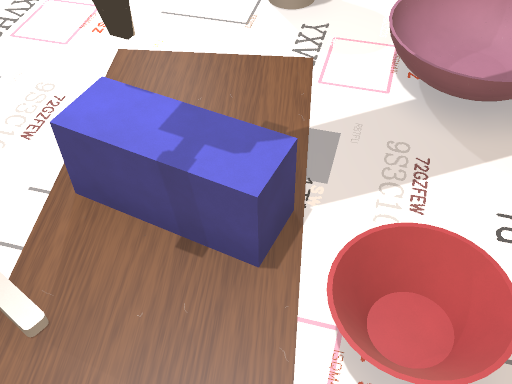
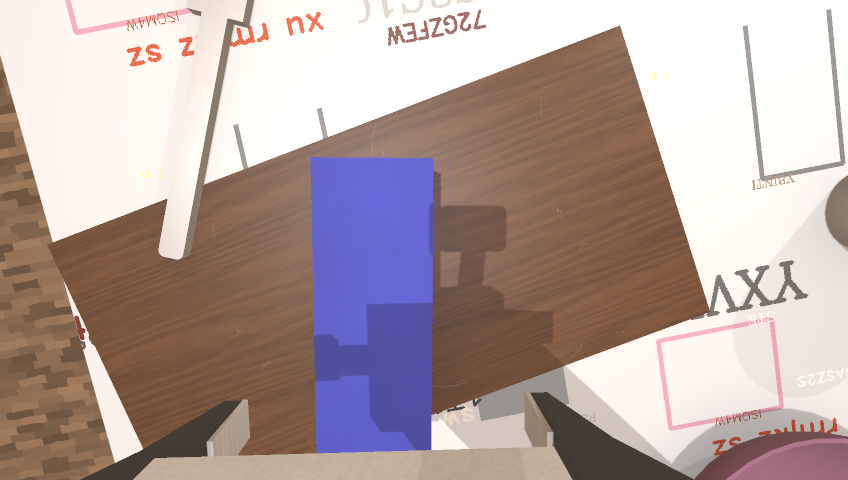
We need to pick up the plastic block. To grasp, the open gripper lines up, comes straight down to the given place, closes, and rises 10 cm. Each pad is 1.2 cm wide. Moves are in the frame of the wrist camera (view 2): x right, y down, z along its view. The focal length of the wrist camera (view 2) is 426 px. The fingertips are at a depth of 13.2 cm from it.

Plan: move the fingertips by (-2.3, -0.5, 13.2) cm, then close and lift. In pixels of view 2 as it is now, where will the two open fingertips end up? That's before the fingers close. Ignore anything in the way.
(300, 320) and (437, 317)

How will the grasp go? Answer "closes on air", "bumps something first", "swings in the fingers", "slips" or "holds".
holds
